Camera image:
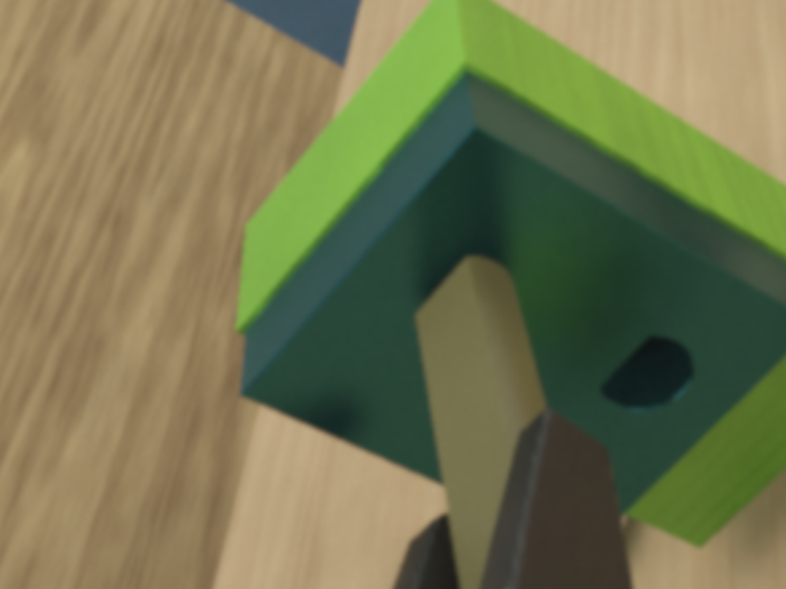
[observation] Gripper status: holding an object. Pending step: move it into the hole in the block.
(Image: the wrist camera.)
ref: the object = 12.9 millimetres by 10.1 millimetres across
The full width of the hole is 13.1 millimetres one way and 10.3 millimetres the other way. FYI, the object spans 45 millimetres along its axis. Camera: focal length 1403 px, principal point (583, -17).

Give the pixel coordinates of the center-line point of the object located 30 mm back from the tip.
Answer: (501, 472)
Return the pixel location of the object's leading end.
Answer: (463, 296)
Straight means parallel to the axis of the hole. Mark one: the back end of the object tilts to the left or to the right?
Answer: right
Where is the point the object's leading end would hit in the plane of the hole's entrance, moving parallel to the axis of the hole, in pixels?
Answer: (462, 287)
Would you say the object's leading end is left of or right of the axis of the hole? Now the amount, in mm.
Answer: Left, 21.4 mm
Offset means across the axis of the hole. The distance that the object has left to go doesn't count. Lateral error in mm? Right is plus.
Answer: -21.4 mm
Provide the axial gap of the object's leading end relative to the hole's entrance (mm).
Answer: 1.7 mm
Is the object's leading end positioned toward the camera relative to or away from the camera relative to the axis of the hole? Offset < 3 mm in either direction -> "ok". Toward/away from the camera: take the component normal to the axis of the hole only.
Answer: Toward
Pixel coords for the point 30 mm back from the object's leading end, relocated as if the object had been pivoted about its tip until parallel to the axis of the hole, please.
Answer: (484, 480)
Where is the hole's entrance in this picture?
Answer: (645, 374)
